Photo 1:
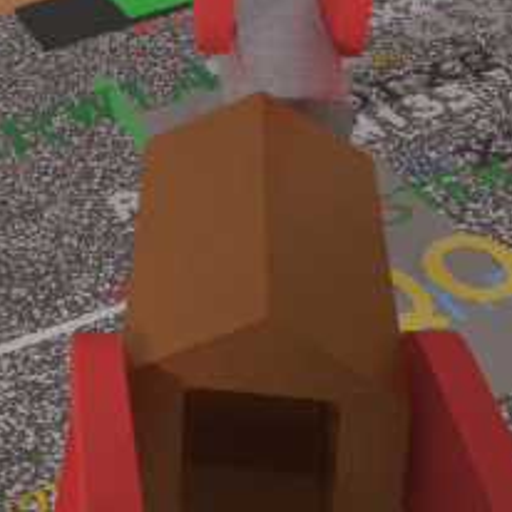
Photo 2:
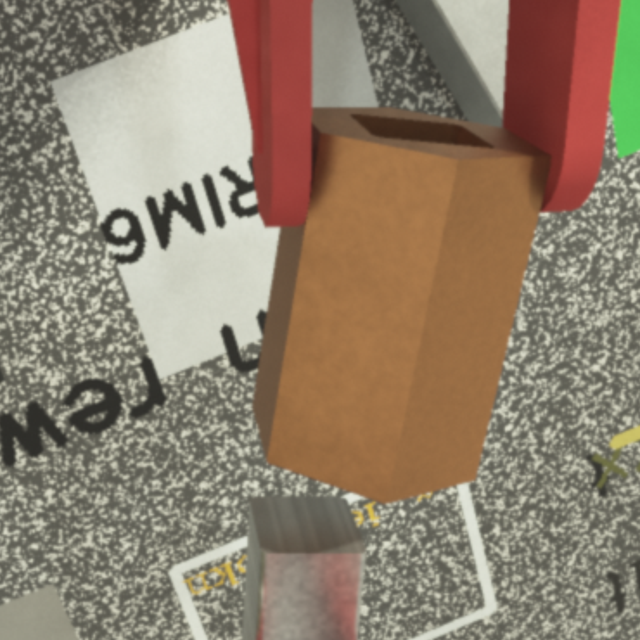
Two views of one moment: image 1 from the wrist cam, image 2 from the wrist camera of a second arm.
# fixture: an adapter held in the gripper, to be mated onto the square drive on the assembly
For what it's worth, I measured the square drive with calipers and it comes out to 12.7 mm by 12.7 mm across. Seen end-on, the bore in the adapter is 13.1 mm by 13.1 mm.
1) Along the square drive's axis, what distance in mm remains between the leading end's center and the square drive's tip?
10.7 mm
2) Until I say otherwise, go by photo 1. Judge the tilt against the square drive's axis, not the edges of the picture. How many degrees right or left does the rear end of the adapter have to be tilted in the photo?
5° right.
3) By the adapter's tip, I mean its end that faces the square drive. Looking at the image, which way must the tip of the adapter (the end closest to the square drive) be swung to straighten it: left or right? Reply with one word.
left
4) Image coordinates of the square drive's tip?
(295,146)
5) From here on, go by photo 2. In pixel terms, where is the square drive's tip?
(305,523)
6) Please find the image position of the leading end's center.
(357,444)
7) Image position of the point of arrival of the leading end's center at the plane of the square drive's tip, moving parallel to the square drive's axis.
(350,520)
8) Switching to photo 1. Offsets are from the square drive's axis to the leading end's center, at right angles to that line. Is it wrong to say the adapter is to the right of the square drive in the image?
Yes
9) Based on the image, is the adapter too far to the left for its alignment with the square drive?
Yes
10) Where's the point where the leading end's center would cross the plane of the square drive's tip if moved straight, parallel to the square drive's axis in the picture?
(245,151)
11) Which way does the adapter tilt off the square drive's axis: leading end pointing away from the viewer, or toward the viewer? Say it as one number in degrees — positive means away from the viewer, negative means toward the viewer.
1
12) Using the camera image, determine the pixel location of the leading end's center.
(254,203)
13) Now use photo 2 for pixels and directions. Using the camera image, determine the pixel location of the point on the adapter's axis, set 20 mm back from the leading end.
(387,290)
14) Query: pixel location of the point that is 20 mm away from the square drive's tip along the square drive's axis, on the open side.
(316,377)
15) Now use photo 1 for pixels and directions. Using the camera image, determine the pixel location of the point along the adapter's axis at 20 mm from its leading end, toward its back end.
(256,318)
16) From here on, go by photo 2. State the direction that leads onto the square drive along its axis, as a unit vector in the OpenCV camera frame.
[-0.01, 0.94, 0.33]
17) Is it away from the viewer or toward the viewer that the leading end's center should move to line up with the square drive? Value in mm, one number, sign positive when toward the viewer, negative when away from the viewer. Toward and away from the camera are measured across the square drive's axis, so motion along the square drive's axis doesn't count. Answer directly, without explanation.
2.2
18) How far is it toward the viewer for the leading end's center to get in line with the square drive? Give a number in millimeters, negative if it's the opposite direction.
2.2
